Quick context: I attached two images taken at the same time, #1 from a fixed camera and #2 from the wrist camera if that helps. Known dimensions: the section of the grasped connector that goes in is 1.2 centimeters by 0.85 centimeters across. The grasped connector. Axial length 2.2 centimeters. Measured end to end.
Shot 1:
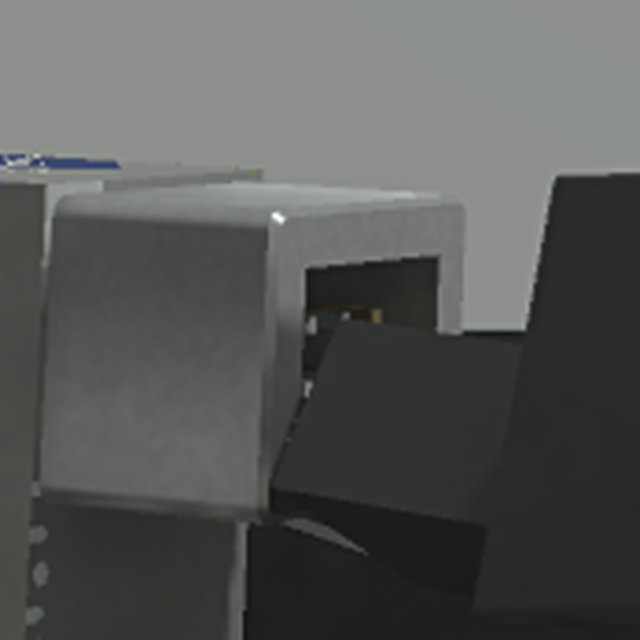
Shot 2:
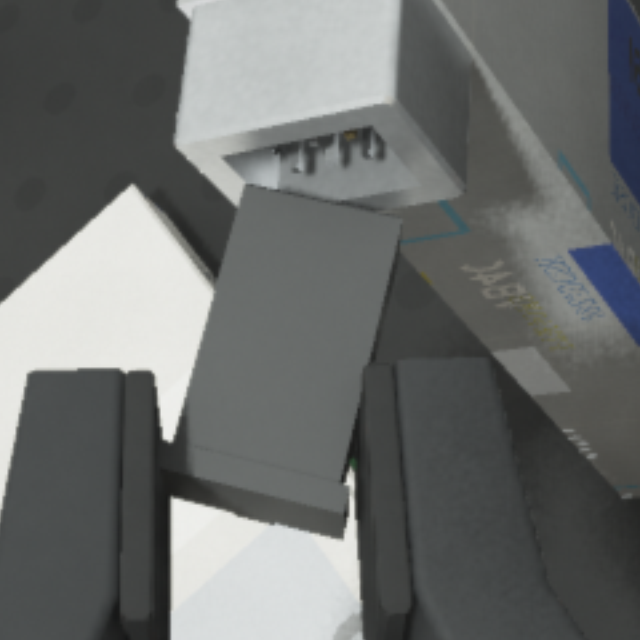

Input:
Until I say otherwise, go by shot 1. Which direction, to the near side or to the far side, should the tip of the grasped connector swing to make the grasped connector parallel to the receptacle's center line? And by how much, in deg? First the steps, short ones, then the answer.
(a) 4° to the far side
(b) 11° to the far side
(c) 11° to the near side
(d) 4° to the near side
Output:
If it were straight, the grasped connector would be seen about 59° from end-on
It's seen about 48° from end-on
Its back end leans 59 - 48 = 11° to the near side, so its tip points to the far side
Answer: c

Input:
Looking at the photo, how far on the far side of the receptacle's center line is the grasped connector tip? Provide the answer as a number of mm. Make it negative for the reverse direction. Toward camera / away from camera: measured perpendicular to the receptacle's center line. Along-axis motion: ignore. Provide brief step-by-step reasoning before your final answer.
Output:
Shot 1: tip at [374, 452], receptacle at [370, 354]
Shot 2: tip at [324, 219], receptacle at [320, 171]
Let g be the gap along the axis, d the offset away from shot 1's camera, and s the offset downward in shot 1
s ≈ 4.5 mm
In shot 1 it looks 0.6 mm out along the axis: 0.86 g + 0.51 d - 0.01 s = 0.6
In shot 2 it looks 0.6 mm across the axis (right is positive): 0.93 d + 0.38 s = 0.6
Solving: g = 1.5 mm, d = -1.2 mm
Answer: -1.2

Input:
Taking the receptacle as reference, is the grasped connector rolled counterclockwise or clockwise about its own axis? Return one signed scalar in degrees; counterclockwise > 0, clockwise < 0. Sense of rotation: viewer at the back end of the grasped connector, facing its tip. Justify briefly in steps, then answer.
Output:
Across its tip, its midline runs from [340, 537] to [407, 369]
Matched to the receptacle, that would run from [368, 544] to [381, 361]
So it's rolled about 27° clockwise
Answer: -27

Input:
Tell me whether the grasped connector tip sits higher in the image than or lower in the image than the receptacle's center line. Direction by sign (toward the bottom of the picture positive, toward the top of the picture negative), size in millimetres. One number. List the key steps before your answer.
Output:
Tip at [374, 452], receptacle at [370, 354]
Gap along the axis ≈ 1.5 mm
Pushed straight in, it lands at [347, 450]
Its miss has a component of 97.1 px toward the bottom of the picture
Scale that way ≈ 21.51 px/mm
Offset = 97.1 / 21.51 = 4.5 mm
Answer: 4.5

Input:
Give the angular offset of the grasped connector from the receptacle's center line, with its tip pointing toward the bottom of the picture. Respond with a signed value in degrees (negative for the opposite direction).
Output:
-3

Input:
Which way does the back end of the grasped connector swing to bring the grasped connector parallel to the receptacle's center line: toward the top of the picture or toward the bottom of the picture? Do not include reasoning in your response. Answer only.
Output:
up
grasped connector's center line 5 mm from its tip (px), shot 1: [453, 466]
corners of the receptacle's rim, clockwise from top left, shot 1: [306, 267], [439, 254], [432, 438], [297, 460]
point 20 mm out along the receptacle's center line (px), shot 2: [299, 422]
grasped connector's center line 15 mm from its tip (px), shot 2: [276, 405]
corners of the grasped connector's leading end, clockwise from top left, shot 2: [245, 180], [403, 215], [399, 257], [250, 223]
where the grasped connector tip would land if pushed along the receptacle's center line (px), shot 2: [325, 202]
